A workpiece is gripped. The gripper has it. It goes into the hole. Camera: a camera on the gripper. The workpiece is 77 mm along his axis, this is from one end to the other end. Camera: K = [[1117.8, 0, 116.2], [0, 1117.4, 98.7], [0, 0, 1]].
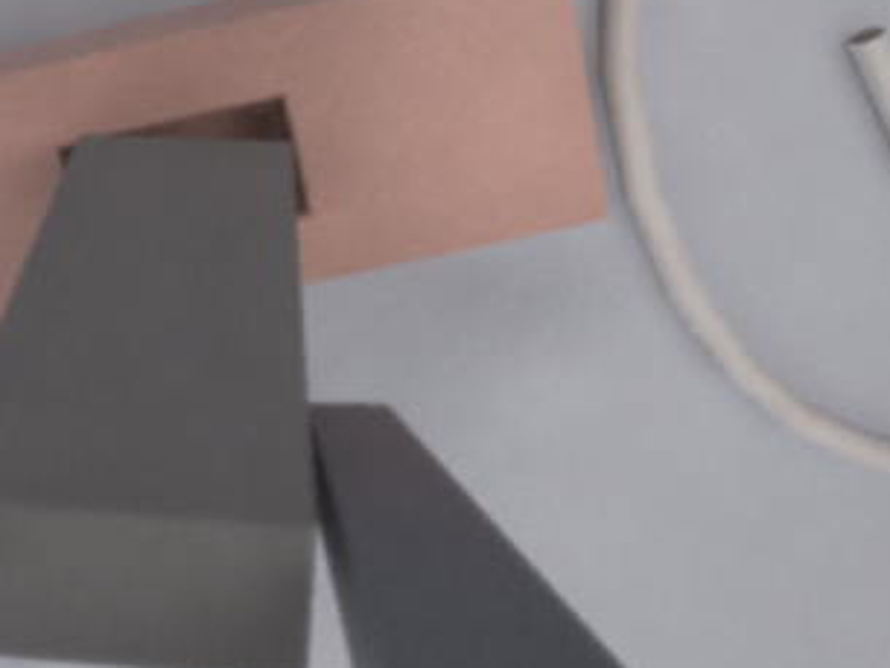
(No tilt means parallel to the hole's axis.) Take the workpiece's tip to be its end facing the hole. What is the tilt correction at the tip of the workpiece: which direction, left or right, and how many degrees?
Left, 6°
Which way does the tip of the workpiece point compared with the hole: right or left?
Right
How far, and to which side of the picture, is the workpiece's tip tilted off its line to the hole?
6° to the right
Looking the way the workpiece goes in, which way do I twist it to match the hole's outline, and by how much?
Counterclockwise, 14°
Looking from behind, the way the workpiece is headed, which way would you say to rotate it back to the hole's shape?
Counterclockwise.
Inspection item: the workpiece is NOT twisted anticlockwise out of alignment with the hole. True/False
True
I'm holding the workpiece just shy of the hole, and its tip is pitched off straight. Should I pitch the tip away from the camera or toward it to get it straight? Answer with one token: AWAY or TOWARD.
AWAY
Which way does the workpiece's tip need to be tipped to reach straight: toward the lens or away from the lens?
Away from the lens, by 6°.
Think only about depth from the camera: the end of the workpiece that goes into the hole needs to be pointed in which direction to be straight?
Away from the camera
